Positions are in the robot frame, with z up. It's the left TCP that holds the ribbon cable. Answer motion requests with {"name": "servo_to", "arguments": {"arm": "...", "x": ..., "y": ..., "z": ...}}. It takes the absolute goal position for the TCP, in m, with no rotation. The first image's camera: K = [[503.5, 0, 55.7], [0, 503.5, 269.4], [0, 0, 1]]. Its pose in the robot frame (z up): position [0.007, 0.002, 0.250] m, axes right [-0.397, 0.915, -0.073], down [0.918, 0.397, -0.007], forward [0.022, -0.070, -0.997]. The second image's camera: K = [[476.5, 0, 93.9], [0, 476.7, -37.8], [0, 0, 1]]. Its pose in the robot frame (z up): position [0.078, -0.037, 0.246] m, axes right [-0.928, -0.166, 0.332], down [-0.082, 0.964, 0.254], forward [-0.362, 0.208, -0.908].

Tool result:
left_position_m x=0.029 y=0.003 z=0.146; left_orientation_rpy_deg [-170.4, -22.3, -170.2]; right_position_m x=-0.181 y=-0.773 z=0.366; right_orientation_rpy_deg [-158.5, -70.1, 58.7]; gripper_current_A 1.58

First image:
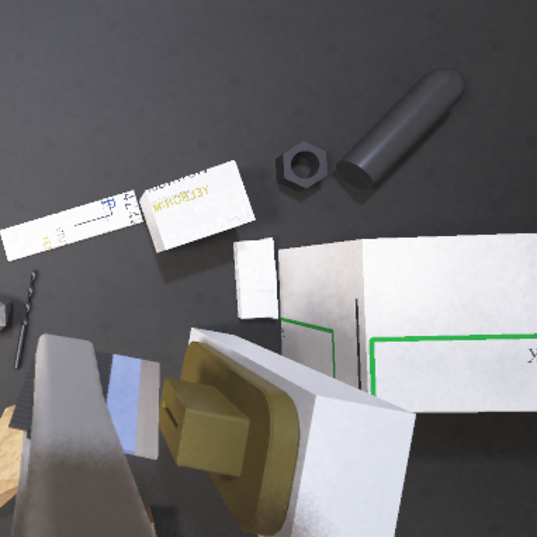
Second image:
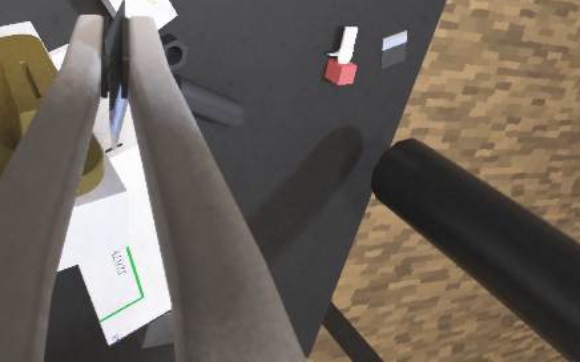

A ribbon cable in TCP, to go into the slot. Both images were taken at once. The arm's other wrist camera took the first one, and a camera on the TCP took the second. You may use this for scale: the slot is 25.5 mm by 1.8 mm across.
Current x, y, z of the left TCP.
x=0.029 y=0.003 z=0.146
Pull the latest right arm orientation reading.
[-158.5, -70.1, 58.7]
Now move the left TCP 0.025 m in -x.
{"name": "servo_to", "arguments": {"arm": "left", "x": 0.004, "y": 0.003, "z": 0.146}}
